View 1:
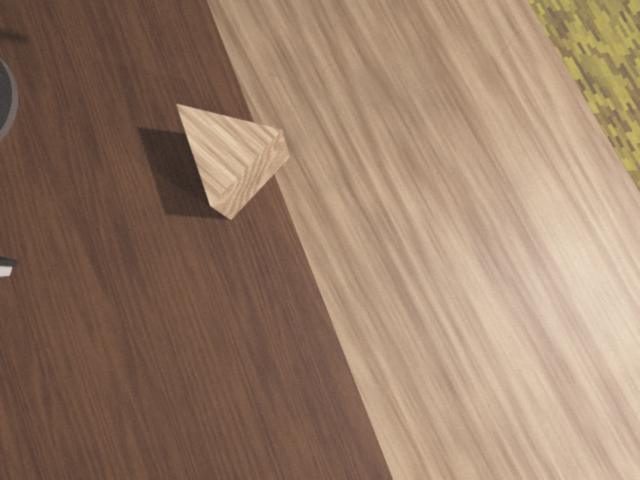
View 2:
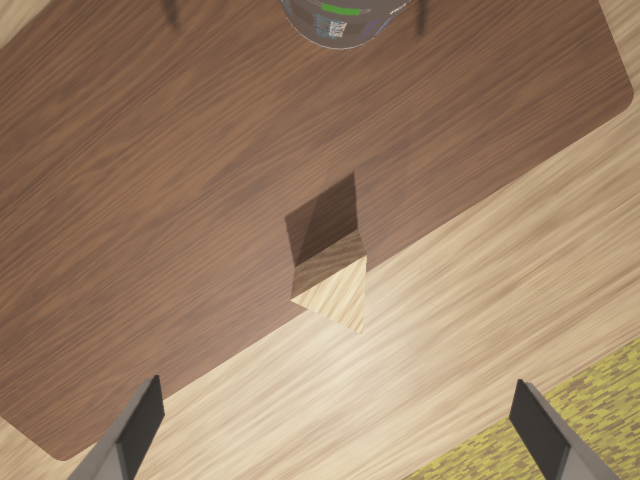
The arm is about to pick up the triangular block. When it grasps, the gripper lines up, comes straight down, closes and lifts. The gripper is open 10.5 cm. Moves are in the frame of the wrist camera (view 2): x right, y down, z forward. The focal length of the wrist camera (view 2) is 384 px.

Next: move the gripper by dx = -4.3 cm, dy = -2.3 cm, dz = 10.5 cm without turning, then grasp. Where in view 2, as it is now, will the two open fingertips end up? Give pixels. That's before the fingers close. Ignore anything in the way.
(162, 280) and (346, 283)

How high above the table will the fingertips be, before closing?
2.9 cm

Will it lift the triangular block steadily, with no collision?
No

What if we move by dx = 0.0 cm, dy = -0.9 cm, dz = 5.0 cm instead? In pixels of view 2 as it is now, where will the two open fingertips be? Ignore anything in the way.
(210, 326) and (454, 329)

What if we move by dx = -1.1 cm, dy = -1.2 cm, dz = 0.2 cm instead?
(129, 354) and (475, 358)
